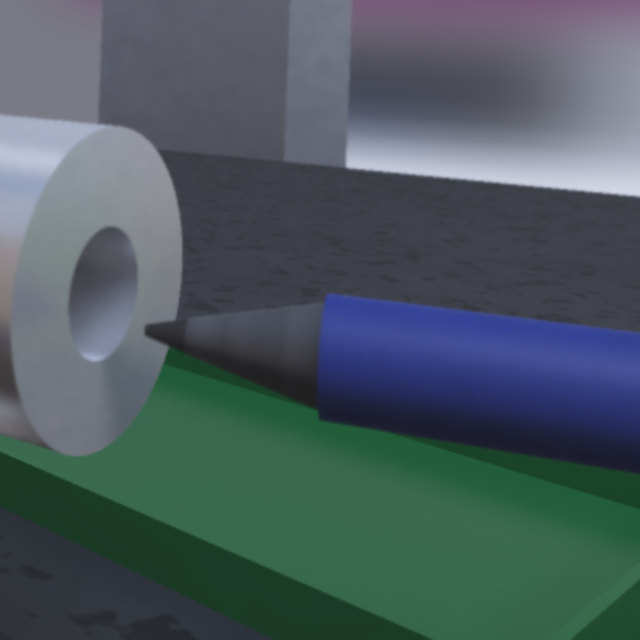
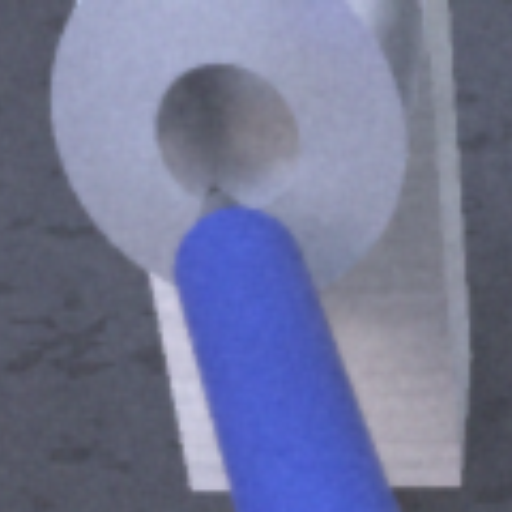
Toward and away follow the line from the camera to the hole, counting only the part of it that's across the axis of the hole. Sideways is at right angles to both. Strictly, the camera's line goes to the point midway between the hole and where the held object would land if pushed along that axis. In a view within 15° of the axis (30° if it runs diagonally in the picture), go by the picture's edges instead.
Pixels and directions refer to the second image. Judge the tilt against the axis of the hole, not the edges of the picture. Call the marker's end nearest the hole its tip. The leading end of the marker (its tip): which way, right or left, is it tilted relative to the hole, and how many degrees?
Left, 14°

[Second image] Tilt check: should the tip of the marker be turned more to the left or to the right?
right

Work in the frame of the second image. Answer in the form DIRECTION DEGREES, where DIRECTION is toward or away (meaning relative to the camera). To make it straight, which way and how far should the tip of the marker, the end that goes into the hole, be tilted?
toward 6

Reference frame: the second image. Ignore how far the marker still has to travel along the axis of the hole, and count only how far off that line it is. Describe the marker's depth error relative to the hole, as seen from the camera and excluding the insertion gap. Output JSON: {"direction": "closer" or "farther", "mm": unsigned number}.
{"direction": "farther", "mm": 4}

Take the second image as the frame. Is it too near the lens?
No
